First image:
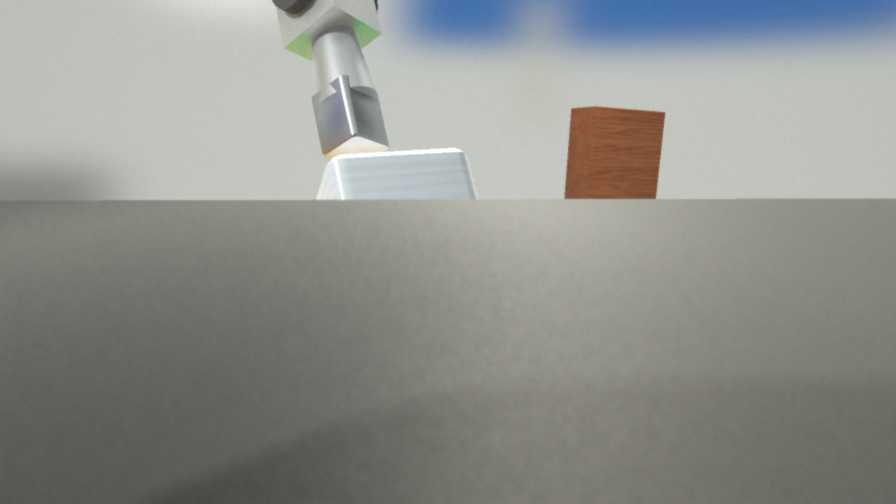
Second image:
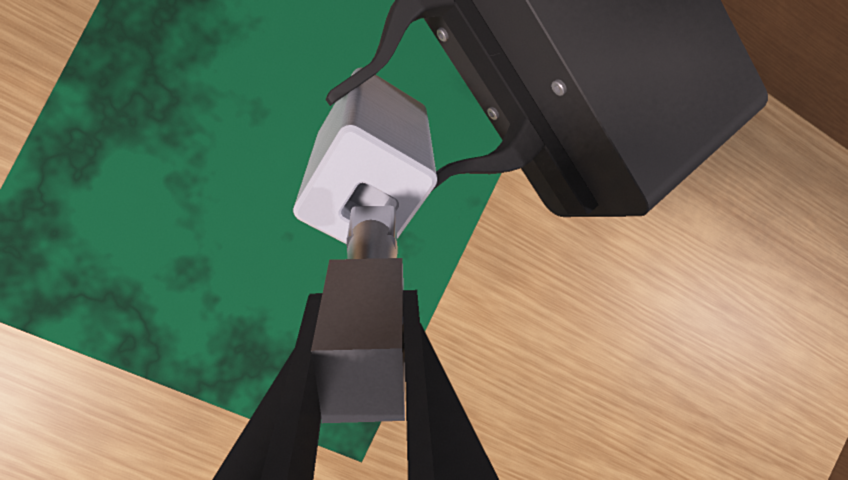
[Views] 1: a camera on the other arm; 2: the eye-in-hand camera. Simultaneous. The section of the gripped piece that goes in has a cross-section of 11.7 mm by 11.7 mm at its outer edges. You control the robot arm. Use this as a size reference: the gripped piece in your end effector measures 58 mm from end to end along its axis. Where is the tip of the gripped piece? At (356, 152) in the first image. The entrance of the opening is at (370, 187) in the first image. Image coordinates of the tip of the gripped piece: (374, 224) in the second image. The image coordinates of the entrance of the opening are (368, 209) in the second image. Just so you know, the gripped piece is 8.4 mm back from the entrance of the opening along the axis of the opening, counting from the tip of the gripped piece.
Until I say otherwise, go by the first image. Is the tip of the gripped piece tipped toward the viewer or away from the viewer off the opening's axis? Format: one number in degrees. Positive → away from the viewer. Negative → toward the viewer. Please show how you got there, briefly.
Tip at (356, 152)
30 mm back along its center line: (333, 41)
If it were straight, that would be at (333, 40)
The difference has a component of 1.6 px away from the viewer
At about 2.67 px/mm, that's 1.6 / 2.67 = 0.6 mm
Its back end leans asin(0.6 / 30) = 1° that way, so its tip points toward the viewer
Answer: -1
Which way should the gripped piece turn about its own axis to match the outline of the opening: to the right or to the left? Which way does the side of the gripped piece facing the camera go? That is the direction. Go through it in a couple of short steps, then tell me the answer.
Across its tip, its midline runs from (340, 162) to (373, 141)
Matched to the opening, that would run from (352, 163) to (361, 140)
So it's rolled about 34° to the right
Answer: Left
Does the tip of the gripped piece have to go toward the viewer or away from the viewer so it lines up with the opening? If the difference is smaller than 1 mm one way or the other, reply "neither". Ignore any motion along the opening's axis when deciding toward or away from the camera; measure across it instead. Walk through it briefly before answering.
The first image: tip at (356, 152), opening at (370, 187)
The second image: tip at (374, 224), opening at (368, 209)
Let g be the gap along the axis, d the offset away from the first image's camera, and s the offset to the right in the first image
s ≈ -1.4 mm
In the first image it looks 8.3 mm out along the axis: 0.93 g - 0.37 d = 8.3
In the second image it looks 3.9 mm out along the axis: 0.47 g + 0.66 d - 0.59 s = 3.9
Solving: g = 8.4 mm, d = -1.3 mm
Answer: Away
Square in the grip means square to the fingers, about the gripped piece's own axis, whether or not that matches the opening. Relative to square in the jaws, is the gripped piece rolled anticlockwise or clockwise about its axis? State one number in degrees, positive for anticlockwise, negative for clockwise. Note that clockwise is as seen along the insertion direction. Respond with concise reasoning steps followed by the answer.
Across its tip, its midline runs from (340, 162) to (373, 141)
Square in the fingers, that would run from (340, 162) to (373, 141)
So it's rolled about 0°
Answer: 0
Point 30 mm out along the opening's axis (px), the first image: (345, 72)
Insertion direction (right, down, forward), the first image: [0.23, 0.95, -0.23]
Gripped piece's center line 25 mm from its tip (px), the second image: (369, 279)
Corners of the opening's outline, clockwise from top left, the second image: (360, 181), (399, 202), (376, 235), (338, 215)
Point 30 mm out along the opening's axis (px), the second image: (363, 269)
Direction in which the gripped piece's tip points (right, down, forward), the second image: [-0.03, -0.52, 0.85]
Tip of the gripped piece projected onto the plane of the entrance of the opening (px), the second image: (375, 209)
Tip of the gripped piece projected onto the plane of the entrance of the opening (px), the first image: (363, 186)
